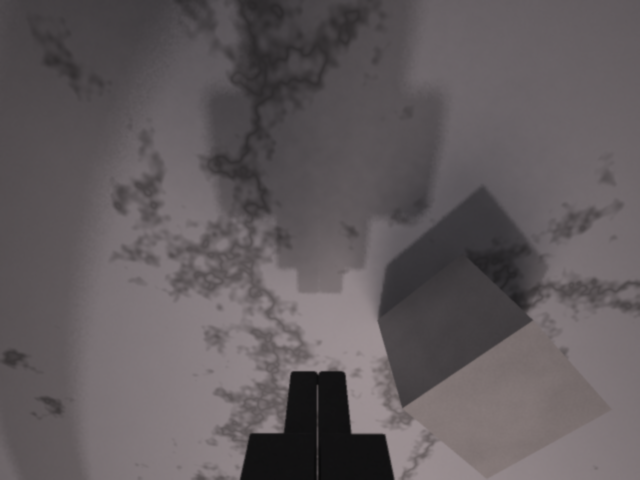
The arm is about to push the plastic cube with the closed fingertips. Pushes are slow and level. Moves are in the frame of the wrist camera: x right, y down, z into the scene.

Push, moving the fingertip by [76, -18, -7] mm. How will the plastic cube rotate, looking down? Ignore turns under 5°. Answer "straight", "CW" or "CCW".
CW
